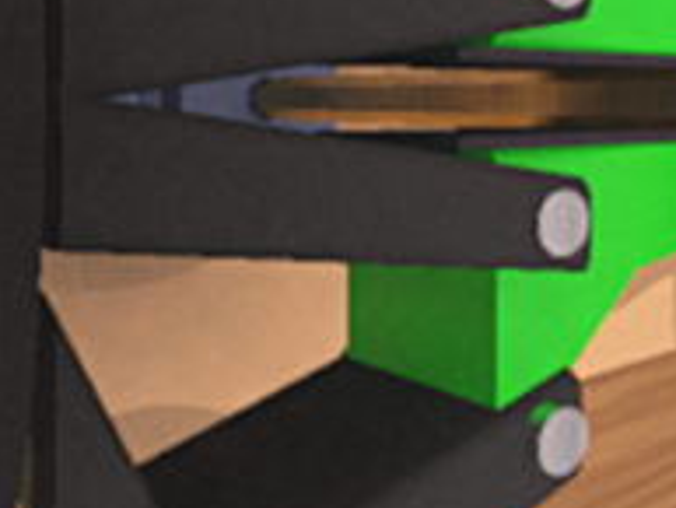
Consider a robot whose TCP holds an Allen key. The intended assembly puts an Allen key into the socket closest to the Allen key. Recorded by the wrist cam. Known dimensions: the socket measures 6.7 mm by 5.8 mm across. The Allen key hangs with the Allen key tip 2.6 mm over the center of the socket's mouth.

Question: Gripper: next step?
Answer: It's lined up and straight, so push it straight in.
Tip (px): (276, 98)
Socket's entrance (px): (267, 98)
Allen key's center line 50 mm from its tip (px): (494, 98)
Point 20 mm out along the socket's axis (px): (338, 98)
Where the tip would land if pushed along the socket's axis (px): (267, 98)
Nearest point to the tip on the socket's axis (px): (275, 98)
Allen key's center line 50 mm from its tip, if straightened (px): (494, 98)
